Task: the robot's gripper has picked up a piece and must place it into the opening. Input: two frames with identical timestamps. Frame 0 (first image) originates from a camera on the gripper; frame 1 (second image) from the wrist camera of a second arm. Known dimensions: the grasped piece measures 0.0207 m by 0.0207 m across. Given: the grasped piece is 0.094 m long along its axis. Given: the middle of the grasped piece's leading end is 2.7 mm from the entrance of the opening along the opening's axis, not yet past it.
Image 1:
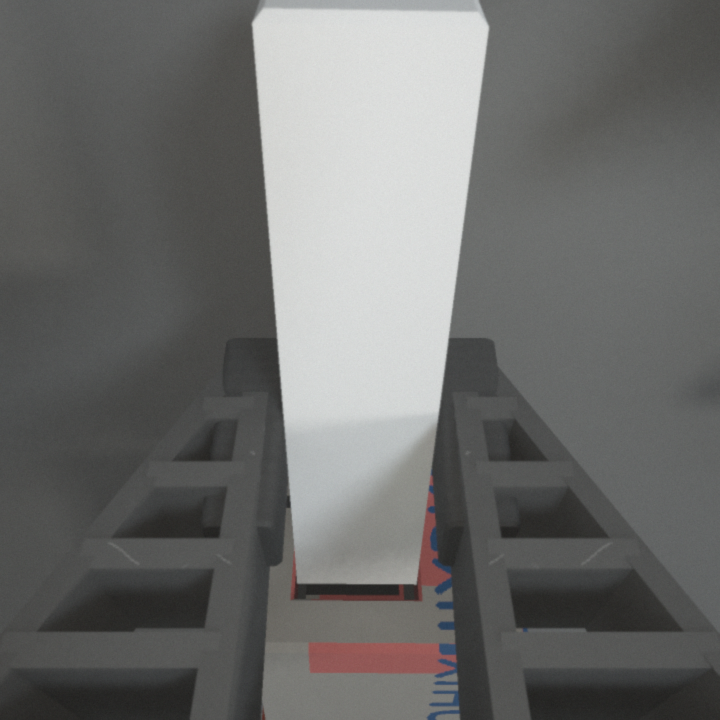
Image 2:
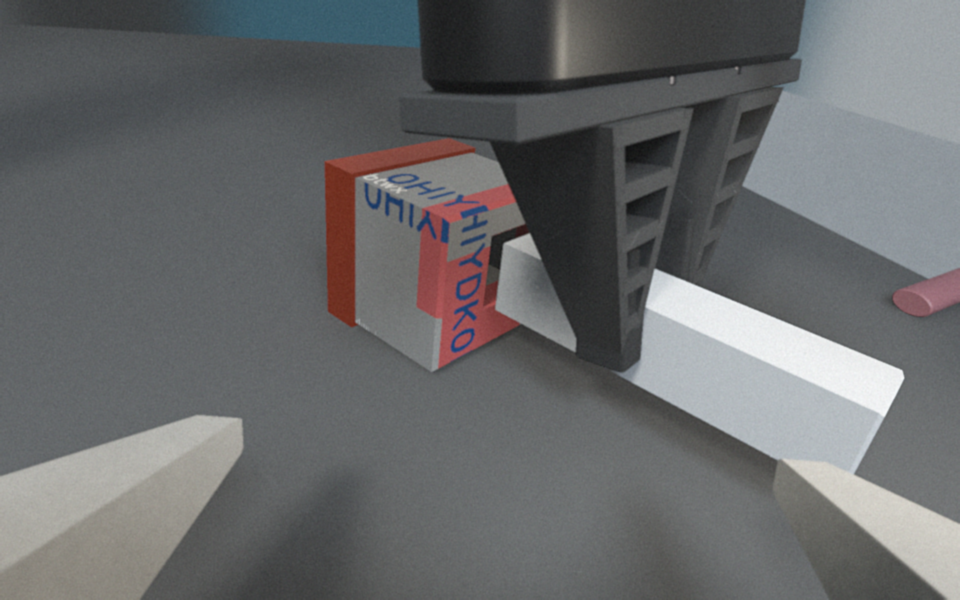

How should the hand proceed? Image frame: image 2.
It's lined up and straight, so push it straight in.
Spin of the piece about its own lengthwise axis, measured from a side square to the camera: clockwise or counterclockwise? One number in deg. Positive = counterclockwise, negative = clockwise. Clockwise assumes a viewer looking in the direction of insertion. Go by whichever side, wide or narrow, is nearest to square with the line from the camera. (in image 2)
30
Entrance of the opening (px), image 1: [356, 543]
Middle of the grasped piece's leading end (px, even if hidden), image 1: [356, 535]
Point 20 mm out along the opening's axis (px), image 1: [358, 476]
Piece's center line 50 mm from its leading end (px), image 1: [361, 329]
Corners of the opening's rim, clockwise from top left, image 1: [301, 495], [412, 496], [419, 598], [293, 597]
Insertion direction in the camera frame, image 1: [-0.02, 0.74, 0.67]
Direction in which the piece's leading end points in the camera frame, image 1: [-0.02, 0.74, 0.67]
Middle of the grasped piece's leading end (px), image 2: [520, 266]
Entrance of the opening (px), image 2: [513, 263]
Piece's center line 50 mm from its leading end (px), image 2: [679, 340]
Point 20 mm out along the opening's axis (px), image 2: [569, 289]
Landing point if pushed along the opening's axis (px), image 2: [513, 262]
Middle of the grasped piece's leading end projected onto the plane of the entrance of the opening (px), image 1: [356, 544]
